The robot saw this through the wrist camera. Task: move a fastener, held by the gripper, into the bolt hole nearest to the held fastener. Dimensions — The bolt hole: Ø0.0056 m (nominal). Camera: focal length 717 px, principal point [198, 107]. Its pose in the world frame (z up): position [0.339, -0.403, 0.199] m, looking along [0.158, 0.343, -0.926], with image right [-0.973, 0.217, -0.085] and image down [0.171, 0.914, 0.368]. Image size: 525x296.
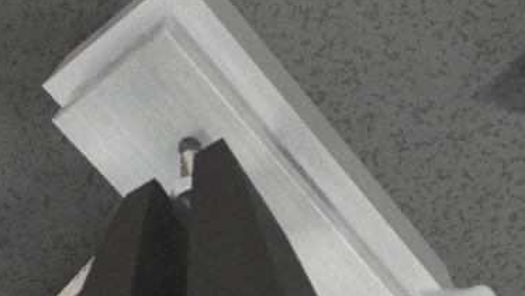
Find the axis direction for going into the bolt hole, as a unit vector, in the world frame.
[0.00, 0.00, -1.00]
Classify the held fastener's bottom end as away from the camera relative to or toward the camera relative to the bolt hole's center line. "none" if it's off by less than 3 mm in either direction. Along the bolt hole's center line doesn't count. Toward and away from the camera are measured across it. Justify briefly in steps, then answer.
Tip at [191, 159], bolt hole at [189, 147]
Gap along the axis ≈ 4.3 mm
Pushed straight in, it lands at [193, 151]
Its miss has a component of 2.9 px away from the camera
Scale that way ≈ 3.92 px/mm
Offset = 2.9 / 3.92 = 0.7 mm
=> none
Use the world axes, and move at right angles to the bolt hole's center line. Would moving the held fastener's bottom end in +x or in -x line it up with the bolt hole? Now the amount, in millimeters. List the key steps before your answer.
Move right ≈ -0.9 mm, along [-0.91, 0.41, 0.00]
Move away from the camera ≈ -0.7 mm, along [0.41, 0.91, 0.00]
x: -0.9 × -0.91 + -0.7 × 0.41 = 0.5 mm
=> +x, 0.5 mm
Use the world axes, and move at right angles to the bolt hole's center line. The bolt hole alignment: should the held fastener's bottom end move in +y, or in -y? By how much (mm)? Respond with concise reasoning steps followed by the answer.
Move right ≈ -0.9 mm, along [-0.91, 0.41, 0.00]
Move away from the camera ≈ -0.7 mm, along [0.41, 0.91, 0.00]
y: -0.9 × 0.41 + -0.7 × 0.91 = -1.0 mm
=> -y, 1.0 mm
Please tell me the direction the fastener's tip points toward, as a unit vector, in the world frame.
[0.13, 0.04, -0.99]
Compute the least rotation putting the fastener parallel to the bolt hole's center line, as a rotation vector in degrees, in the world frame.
[-2, 7, 0]
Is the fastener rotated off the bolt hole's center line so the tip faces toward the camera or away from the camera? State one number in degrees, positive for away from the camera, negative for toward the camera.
5
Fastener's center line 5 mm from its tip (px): [191, 168]
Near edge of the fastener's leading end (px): [193, 149]
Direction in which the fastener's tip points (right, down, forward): [-0.03, -0.30, 0.95]
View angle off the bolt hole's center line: 25°
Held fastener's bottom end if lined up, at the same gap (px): [188, 155]
